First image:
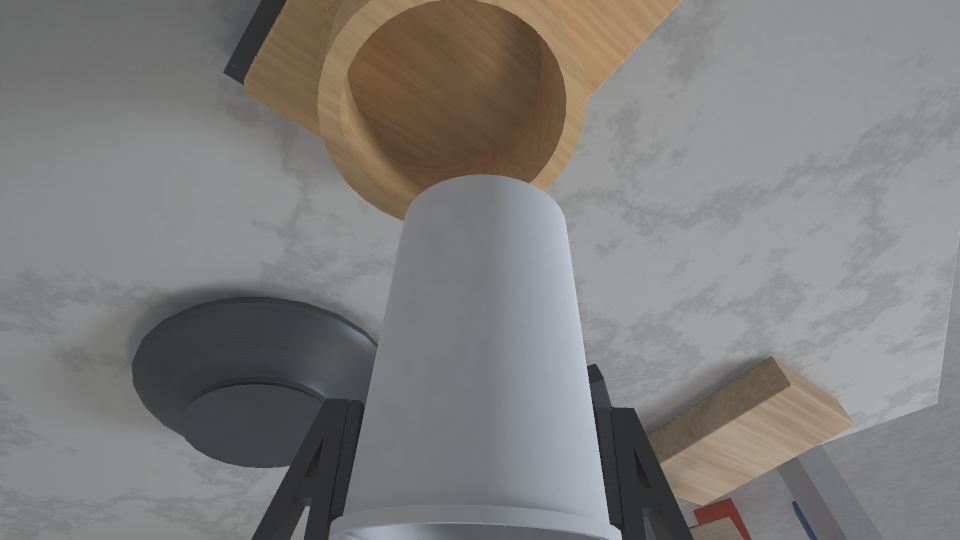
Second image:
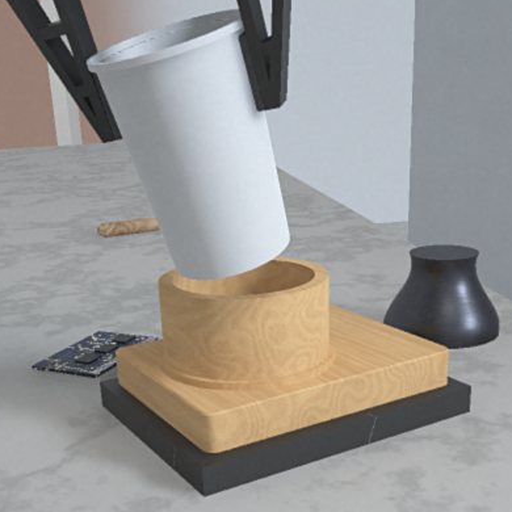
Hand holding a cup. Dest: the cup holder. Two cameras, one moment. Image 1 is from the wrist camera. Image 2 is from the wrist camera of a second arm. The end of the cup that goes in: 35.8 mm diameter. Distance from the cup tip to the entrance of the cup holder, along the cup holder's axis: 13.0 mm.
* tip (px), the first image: (484, 232)
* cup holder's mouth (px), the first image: (456, 121)
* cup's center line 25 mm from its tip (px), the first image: (481, 332)
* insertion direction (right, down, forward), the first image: [-0.13, -0.66, 0.74]
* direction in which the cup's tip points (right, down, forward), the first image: [0.03, -0.83, 0.56]
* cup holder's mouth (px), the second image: (243, 276)
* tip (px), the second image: (232, 251)
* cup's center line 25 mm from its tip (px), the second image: (208, 173)
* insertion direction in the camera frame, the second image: [0.05, 0.93, 0.37]
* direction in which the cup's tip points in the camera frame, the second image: [0.27, 0.82, 0.51]
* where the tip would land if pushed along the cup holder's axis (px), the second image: (234, 292)
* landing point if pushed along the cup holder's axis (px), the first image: (477, 199)

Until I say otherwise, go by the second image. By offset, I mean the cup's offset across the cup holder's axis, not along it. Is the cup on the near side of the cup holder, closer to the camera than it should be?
Yes

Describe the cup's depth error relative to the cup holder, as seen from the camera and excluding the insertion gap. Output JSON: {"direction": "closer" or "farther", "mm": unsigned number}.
{"direction": "closer", "mm": 20.7}

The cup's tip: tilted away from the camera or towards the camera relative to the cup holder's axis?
away

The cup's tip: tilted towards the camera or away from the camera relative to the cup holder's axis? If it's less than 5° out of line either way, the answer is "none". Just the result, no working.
away

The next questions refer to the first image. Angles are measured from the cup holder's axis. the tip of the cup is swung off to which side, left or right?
right

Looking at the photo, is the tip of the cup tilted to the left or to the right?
To the right.

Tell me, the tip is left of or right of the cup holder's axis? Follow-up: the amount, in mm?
1.0 mm right

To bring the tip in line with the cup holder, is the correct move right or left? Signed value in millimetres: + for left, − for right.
1.0
